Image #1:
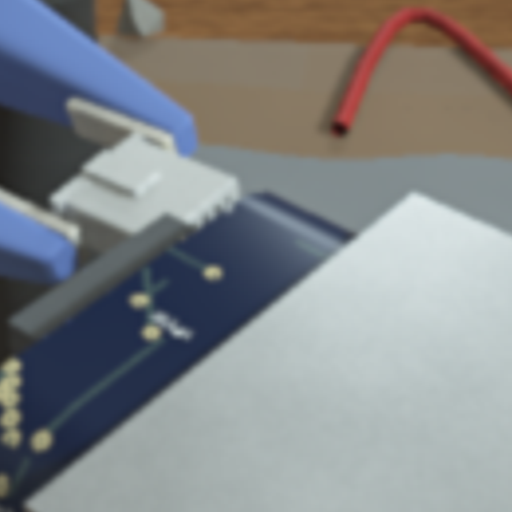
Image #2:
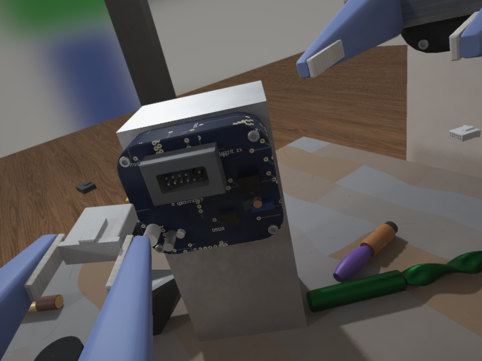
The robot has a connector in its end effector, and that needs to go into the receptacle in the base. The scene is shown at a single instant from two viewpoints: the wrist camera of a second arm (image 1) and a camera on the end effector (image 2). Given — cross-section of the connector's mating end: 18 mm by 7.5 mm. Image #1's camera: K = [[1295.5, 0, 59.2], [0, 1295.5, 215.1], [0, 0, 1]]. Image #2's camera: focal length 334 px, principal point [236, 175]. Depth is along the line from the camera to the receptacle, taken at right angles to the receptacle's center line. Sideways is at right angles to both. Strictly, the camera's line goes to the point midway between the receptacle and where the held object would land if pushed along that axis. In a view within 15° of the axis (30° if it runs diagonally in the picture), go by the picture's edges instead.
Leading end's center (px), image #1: [201, 230]
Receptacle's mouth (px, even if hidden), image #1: [91, 315]
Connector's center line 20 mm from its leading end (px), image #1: [100, 186]
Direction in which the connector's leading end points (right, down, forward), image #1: [0.70, 0.33, -0.63]
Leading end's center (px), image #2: [112, 213]
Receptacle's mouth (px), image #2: [183, 180]
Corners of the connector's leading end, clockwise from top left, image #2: [84, 207], [133, 202], [138, 219], [91, 223]
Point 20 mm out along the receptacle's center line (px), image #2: [173, 210]
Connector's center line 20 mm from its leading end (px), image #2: [91, 252]
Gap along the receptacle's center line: 5 mm
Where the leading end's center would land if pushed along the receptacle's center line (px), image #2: [116, 205]
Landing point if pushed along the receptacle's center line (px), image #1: [230, 245]
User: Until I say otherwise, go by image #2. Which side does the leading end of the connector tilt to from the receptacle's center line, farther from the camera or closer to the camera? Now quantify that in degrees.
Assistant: Closer, 3°
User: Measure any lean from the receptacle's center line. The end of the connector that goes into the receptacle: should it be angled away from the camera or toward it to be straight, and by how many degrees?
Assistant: Away from the camera, 3°
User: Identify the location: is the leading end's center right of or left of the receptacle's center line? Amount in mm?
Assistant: Left, 17 mm
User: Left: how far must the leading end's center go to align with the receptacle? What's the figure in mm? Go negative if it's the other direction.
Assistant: -17
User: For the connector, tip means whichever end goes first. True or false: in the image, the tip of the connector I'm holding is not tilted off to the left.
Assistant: False
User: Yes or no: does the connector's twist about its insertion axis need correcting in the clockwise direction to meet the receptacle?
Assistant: No
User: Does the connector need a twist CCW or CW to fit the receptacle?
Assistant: It needs a 6° twist CCW.
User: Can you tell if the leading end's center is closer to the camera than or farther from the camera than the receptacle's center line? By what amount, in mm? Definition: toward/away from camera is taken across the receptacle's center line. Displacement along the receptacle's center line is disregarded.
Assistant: Farther, 22 mm
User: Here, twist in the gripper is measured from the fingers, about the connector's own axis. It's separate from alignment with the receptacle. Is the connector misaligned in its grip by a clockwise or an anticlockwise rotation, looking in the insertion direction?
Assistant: Anticlockwise
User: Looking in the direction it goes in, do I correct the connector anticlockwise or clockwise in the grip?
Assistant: clockwise
